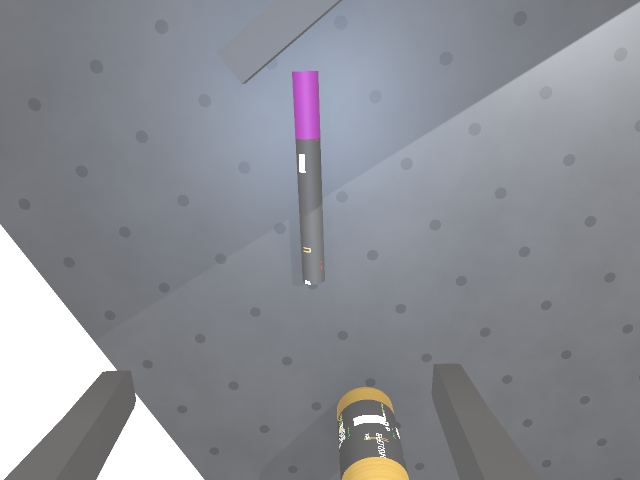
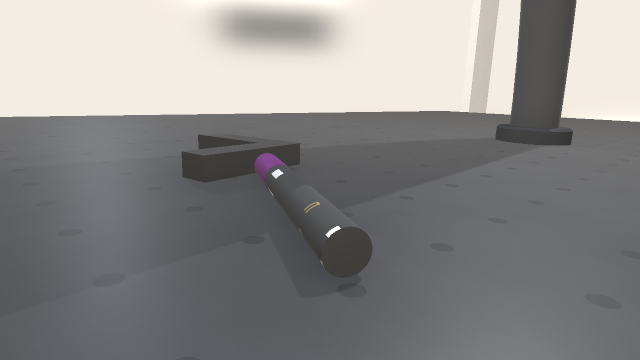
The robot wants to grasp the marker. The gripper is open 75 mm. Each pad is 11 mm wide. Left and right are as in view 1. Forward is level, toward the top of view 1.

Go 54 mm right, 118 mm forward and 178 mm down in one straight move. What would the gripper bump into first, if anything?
Nothing
